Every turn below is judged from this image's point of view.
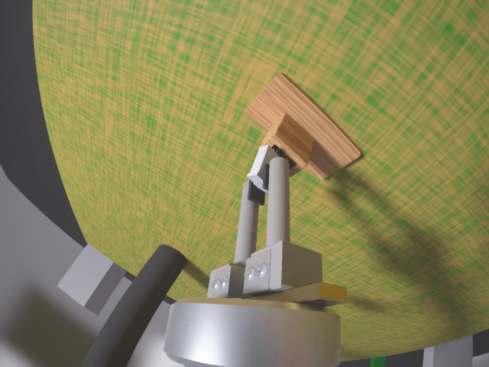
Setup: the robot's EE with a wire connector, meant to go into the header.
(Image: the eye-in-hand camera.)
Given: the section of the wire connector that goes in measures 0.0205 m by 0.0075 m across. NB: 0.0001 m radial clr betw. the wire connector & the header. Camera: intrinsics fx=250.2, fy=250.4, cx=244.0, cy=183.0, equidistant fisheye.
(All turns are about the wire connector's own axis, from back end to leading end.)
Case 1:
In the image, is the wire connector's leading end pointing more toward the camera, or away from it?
away
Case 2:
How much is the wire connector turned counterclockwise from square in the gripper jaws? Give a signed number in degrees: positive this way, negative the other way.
-17.3
